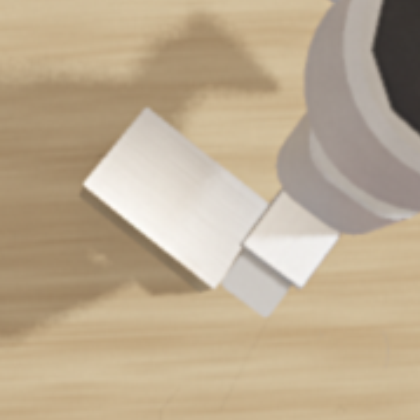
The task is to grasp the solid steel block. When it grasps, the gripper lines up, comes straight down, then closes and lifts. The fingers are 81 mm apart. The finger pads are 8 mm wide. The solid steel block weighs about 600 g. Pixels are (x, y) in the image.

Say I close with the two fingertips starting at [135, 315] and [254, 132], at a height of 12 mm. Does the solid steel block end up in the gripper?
Yes
